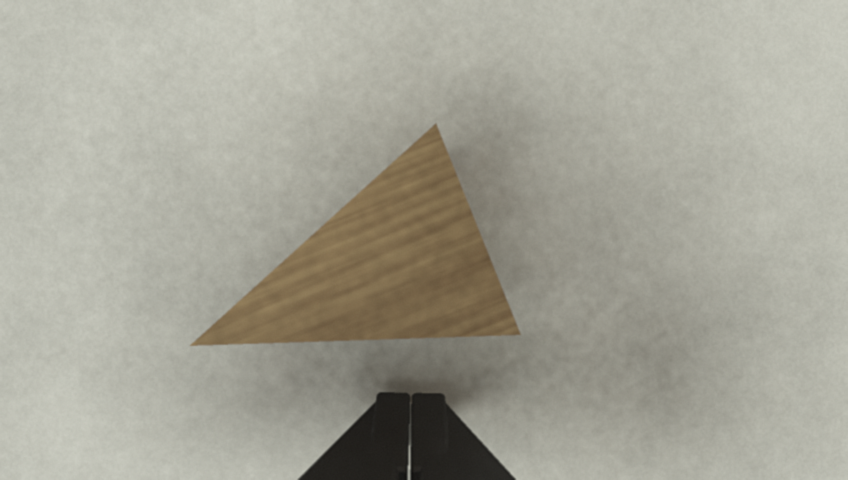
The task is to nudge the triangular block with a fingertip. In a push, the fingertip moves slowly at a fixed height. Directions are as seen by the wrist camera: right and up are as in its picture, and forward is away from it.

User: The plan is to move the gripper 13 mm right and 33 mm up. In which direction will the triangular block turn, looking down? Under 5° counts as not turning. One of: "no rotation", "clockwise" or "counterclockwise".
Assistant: counterclockwise
